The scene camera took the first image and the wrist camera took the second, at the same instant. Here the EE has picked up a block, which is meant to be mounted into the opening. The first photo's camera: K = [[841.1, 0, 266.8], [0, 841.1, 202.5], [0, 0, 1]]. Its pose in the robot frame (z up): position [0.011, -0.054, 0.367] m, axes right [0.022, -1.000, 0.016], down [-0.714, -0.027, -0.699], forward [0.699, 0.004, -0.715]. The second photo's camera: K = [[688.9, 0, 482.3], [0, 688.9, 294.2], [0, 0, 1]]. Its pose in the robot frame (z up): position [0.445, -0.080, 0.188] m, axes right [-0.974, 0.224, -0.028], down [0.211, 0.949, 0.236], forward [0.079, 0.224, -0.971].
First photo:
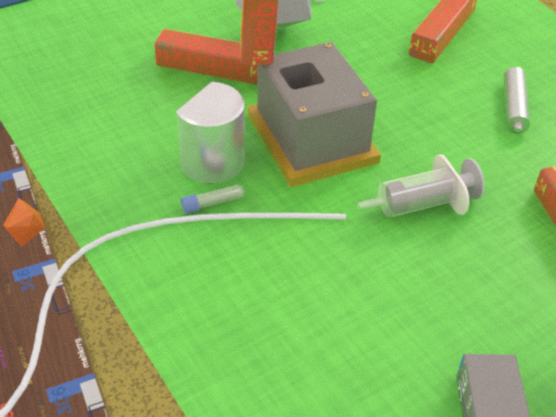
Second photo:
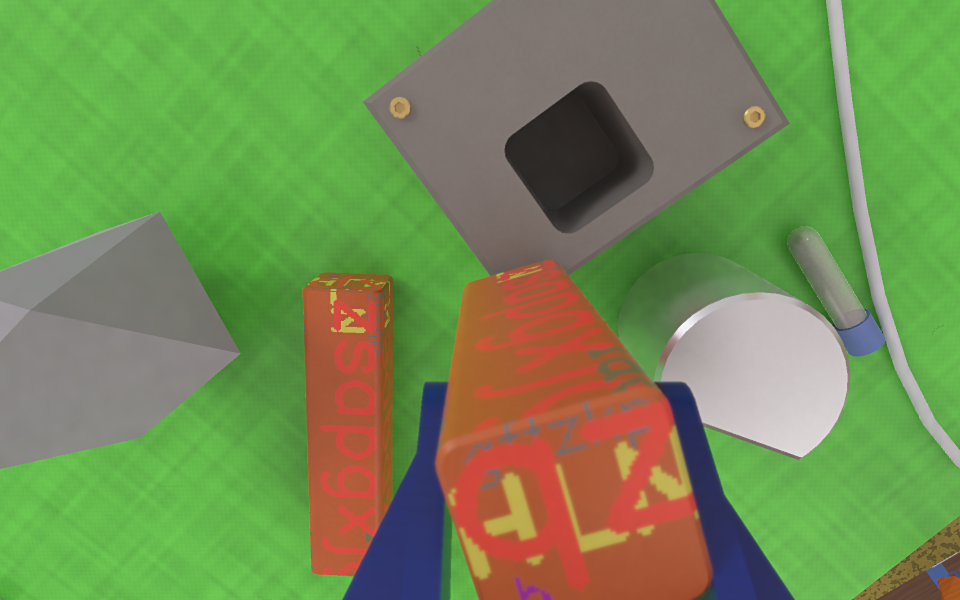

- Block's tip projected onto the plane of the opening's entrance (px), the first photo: (256, 57)
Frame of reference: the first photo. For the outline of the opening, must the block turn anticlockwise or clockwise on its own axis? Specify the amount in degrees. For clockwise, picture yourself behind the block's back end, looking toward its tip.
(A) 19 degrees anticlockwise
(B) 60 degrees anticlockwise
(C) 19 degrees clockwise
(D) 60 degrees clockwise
A
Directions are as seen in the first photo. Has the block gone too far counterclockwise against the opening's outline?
No
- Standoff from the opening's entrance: 2.0 mm
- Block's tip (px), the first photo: (256, 54)
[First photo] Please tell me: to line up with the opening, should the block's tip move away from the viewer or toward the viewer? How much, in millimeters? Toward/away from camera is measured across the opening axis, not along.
Toward, 17.3 mm
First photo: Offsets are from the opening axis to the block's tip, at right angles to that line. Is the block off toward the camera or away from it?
away
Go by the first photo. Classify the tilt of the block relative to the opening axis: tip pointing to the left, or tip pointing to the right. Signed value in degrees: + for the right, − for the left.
-3
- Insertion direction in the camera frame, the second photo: [0.03, -0.24, 0.97]
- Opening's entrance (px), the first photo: (301, 75)
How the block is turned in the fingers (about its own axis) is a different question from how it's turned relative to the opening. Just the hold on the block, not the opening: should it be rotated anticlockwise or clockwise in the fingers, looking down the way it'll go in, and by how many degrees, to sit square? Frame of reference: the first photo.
Clockwise, 16°
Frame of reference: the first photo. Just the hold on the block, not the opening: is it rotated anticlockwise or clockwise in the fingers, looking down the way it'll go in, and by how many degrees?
Anticlockwise, 16°
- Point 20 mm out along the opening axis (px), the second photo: (592, 164)
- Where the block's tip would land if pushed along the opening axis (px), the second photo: (522, 315)
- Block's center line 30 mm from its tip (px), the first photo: (259, 15)
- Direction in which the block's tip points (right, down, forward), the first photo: [-0.06, 0.67, 0.74]
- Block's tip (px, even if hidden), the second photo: (522, 318)
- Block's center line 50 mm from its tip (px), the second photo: (544, 399)
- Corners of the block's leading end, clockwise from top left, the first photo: (240, 45), (271, 45), (272, 65), (241, 64)
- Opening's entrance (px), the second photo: (579, 159)
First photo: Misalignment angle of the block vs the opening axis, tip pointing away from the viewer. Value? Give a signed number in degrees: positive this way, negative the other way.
2
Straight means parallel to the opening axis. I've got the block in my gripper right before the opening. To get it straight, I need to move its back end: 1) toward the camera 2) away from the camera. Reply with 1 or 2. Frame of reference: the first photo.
2
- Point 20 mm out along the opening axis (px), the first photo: (303, 48)
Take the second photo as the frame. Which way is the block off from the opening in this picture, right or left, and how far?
Left, 10.7 mm
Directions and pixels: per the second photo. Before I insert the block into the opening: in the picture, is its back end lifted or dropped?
Lifted
